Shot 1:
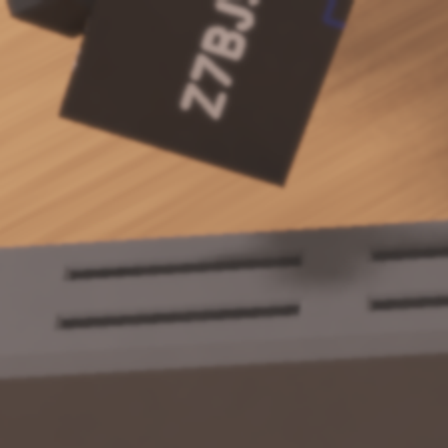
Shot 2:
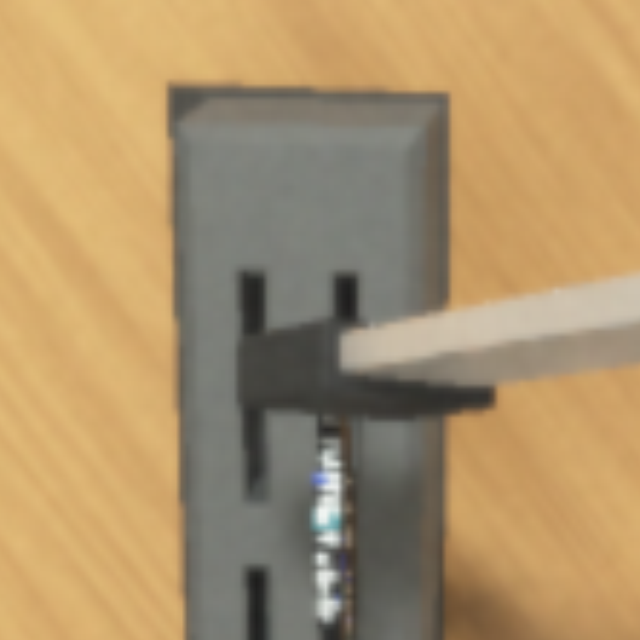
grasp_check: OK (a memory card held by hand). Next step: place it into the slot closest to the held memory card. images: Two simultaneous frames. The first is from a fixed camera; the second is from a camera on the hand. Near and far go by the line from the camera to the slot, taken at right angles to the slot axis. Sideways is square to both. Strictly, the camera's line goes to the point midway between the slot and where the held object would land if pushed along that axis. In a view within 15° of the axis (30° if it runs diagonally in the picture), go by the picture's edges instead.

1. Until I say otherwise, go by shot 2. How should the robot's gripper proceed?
Swing the memory card's tail end 15° to the left and 20° nearer to the camera, pivoting on its leading end. Move the memory card 0.9 mm to the left. Then push it straight in.
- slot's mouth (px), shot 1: (184, 265)
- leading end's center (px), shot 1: (171, 149)
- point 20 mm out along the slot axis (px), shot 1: (163, 92)
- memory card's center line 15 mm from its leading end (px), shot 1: (218, 16)
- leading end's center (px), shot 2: (339, 428)
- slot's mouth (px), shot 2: (346, 394)
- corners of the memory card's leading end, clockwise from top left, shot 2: (321, 327), (343, 327), (356, 521), (335, 521)
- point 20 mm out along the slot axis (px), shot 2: (319, 447)
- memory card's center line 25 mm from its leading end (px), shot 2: (335, 607)
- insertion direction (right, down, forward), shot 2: [0.09, -0.35, 0.93]
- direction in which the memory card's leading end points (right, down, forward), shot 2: [-0.01, -0.70, 0.72]
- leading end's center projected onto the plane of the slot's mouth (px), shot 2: (355, 394)
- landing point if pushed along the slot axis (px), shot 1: (185, 260)
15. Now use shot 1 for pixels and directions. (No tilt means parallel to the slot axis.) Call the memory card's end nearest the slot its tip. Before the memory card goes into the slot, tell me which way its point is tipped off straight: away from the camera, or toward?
Toward
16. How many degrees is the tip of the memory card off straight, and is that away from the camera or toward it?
3°, toward the camera
